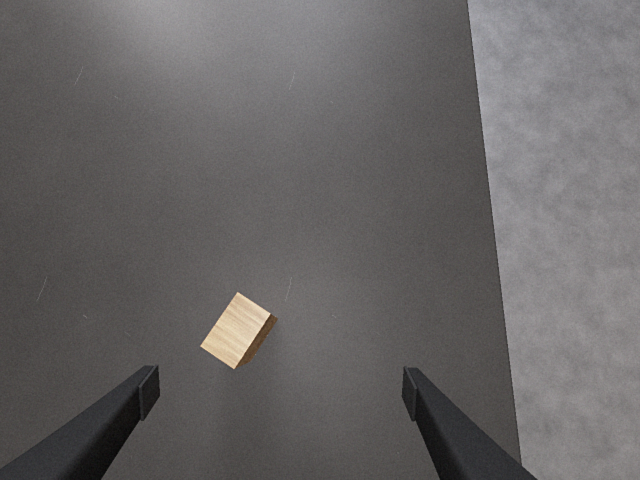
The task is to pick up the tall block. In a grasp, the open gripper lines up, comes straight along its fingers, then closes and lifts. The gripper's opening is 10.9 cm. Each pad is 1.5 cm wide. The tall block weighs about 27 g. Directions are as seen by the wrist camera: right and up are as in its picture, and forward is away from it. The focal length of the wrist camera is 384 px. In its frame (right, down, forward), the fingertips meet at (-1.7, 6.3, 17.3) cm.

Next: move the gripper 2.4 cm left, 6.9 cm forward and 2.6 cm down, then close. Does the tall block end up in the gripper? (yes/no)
no

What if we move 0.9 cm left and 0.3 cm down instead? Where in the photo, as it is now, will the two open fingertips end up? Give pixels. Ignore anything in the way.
(138, 387) and (382, 388)

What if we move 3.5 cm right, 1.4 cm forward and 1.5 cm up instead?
(244, 337) and (467, 340)
